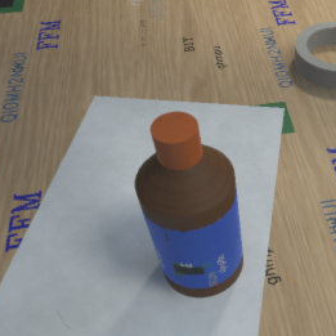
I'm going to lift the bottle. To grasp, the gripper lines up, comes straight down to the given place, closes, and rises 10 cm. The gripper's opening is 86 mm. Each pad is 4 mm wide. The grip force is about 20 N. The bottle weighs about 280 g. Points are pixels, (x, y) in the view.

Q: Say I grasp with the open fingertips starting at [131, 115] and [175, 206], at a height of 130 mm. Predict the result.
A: It slips out as the fingers close.
